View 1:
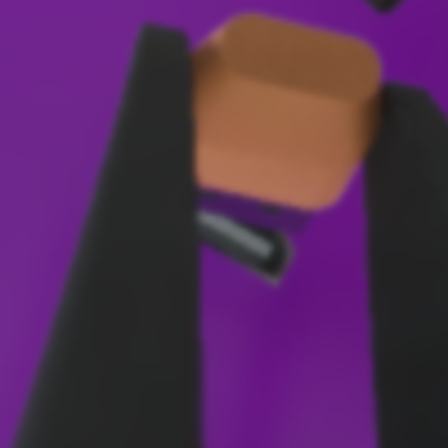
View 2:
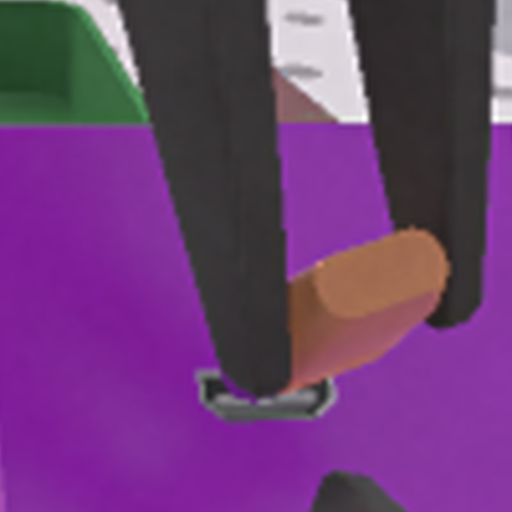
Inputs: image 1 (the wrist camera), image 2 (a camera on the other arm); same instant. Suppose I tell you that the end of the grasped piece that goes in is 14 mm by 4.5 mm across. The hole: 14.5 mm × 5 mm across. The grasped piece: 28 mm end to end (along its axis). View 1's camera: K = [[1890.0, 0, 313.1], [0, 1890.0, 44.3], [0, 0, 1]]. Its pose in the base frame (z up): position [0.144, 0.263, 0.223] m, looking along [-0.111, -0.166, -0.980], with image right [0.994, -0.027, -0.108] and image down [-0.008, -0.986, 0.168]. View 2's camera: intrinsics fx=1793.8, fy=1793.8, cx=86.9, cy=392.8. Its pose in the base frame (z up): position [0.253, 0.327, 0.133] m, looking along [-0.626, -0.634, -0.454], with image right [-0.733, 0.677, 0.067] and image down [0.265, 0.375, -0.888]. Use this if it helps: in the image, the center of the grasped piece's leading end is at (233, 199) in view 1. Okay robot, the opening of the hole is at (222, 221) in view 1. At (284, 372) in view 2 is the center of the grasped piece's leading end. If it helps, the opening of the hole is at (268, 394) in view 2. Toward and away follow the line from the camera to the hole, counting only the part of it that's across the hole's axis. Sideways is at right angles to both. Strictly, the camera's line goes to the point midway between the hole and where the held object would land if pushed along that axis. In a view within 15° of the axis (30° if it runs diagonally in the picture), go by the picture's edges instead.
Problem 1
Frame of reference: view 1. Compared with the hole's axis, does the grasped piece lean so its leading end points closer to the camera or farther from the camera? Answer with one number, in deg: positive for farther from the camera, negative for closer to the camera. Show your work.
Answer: If it were straight, the grasped piece would be seen about 23° from end-on
It's seen about 28° from end-on
Its rear end leans 28 - 23 = 5° farther from the camera, so its leading end points closer to the camera
=> -5

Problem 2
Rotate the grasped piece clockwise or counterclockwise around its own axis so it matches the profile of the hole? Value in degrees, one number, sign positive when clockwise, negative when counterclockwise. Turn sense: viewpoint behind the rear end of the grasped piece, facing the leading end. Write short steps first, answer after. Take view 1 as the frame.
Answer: Across its leading end, its midline runs from (162, 183) to (303, 215)
Matched to the hole, that would run from (169, 164) to (297, 235)
So it's rolled about 18° counterclockwise
=> 18
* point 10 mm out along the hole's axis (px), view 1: (241, 186)
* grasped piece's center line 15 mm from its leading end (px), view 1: (267, 129)
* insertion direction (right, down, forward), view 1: [-0.22, 0.41, 0.88]
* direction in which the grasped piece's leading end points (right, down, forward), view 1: [-0.24, 0.49, 0.84]
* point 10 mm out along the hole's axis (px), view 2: (294, 357)
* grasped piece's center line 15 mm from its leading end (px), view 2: (332, 323)
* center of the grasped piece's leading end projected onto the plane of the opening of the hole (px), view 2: (268, 394)
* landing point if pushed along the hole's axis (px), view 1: (222, 221)

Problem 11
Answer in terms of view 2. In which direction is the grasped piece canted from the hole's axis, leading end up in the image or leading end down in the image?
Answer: up
